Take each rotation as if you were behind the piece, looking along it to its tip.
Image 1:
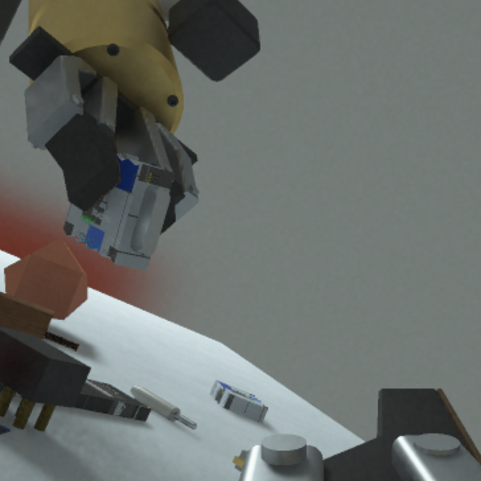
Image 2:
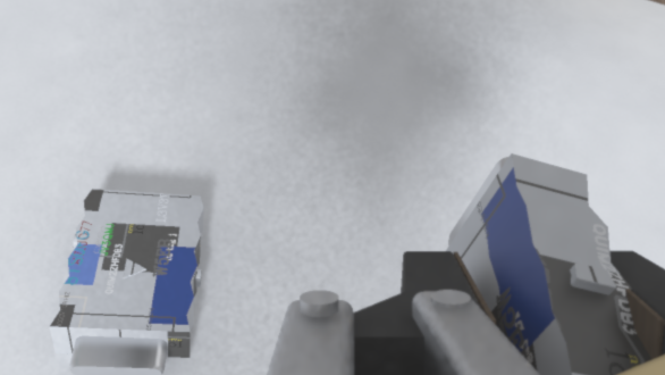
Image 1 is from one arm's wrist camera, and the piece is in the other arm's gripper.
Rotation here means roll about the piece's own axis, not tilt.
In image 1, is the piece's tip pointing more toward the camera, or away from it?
toward
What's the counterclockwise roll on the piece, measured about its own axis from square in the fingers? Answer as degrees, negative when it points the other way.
-19
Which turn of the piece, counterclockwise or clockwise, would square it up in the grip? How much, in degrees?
counterclockwise, 19°
